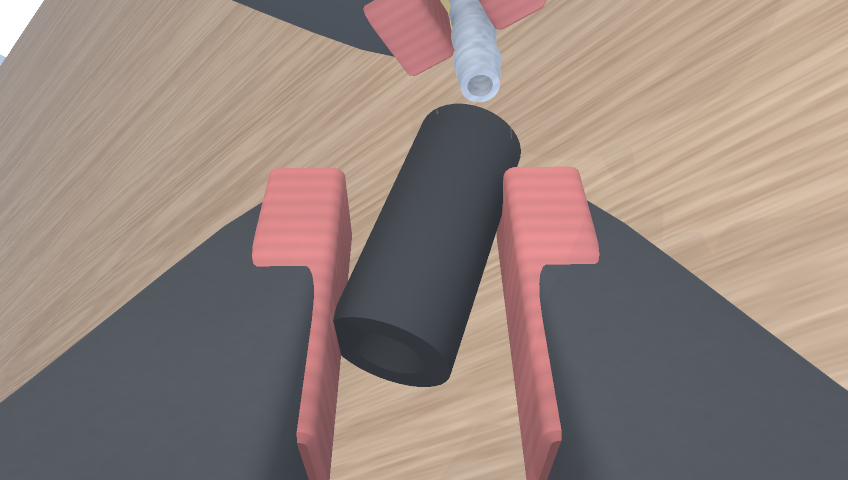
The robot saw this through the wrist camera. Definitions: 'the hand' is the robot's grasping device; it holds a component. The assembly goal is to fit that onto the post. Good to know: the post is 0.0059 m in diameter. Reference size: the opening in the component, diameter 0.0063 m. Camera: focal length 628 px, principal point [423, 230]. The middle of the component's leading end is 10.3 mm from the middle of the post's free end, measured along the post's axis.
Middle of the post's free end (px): [480, 85]
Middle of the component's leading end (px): [470, 142]
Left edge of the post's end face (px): [460, 88]
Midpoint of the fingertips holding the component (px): [424, 203]
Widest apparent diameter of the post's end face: 40 px
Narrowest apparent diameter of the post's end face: 33 px
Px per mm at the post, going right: 8.7
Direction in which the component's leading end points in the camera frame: [0.31, -0.76, 0.57]
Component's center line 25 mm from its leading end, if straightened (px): [490, 345]
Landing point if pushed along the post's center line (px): [465, 86]

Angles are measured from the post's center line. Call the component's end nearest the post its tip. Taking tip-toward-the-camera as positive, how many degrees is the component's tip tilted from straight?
4 degrees

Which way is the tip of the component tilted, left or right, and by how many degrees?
Right, 19 degrees

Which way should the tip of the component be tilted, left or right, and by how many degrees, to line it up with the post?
Left, 19 degrees
